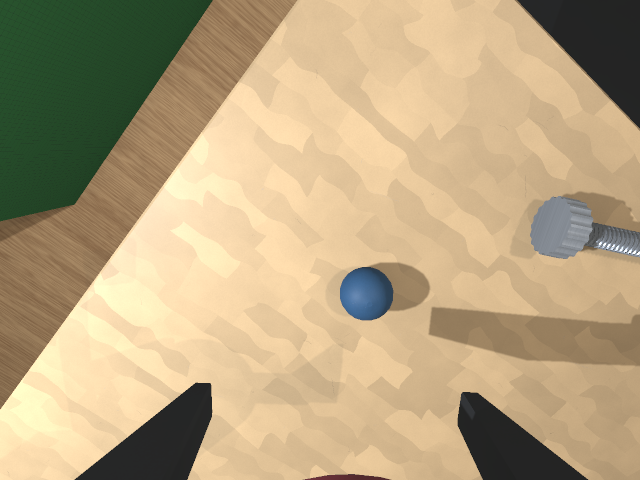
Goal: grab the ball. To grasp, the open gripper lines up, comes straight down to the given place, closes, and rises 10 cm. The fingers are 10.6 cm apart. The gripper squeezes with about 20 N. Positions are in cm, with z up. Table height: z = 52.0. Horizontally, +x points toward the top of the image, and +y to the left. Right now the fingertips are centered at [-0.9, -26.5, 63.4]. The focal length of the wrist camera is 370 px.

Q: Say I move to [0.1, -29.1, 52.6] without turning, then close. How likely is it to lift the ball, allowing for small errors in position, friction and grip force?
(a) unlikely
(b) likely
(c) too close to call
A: b
